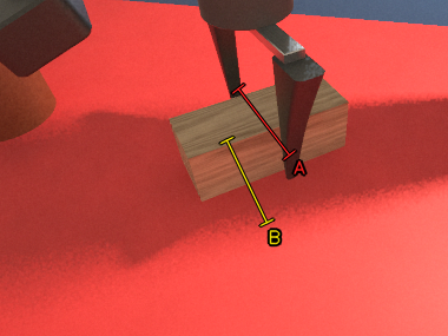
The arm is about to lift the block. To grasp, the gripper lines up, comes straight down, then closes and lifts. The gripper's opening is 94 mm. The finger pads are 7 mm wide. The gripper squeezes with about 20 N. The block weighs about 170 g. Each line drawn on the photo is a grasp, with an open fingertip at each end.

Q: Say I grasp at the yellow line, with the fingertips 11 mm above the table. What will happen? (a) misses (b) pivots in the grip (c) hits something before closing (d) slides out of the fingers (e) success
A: c
